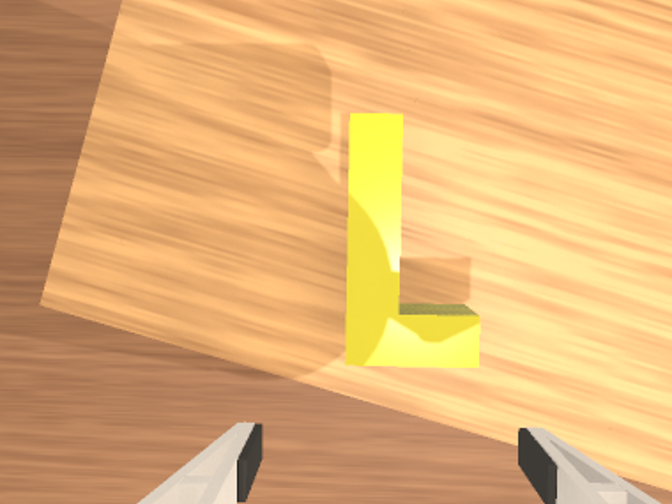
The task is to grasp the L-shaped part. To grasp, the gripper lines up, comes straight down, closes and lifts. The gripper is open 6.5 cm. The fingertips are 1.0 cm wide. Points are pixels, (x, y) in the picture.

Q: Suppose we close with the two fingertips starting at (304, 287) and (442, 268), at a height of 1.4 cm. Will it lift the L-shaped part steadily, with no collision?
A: Yes.
